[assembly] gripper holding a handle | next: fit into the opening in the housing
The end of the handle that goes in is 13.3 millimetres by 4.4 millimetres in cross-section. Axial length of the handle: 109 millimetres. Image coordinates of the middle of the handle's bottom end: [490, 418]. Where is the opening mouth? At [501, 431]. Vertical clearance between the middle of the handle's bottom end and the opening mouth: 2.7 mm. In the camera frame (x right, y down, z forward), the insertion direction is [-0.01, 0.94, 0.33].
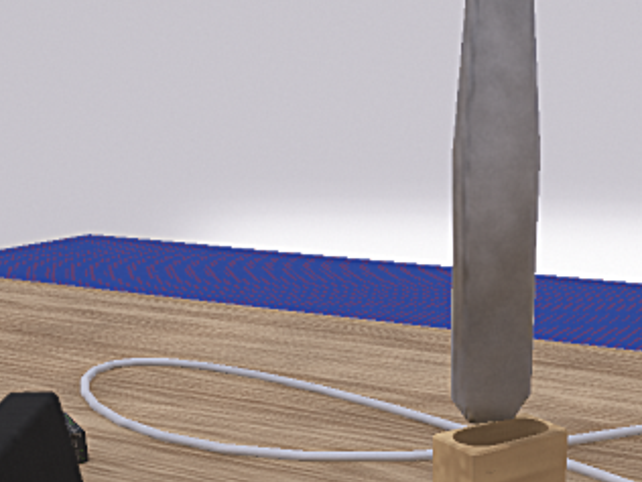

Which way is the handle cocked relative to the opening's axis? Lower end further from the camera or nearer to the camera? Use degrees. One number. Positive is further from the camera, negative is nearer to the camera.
5
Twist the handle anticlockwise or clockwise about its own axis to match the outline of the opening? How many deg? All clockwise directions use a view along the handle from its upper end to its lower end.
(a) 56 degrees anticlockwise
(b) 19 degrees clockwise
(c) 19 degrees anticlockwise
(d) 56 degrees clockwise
c
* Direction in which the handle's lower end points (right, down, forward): [-0.01, 0.91, 0.41]
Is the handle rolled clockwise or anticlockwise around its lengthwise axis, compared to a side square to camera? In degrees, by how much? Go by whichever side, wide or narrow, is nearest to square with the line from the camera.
20 degrees anticlockwise
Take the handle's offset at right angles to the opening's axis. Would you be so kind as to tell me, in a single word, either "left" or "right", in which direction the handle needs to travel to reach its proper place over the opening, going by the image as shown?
right
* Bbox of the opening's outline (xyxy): [452, 418, 548, 446]
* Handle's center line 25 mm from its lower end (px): [494, 266]
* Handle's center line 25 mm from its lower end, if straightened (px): [494, 263]
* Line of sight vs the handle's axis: 67 degrees
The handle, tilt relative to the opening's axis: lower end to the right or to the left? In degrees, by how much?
0 degrees
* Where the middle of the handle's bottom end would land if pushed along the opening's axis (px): [490, 434]
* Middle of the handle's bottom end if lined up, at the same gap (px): [501, 415]
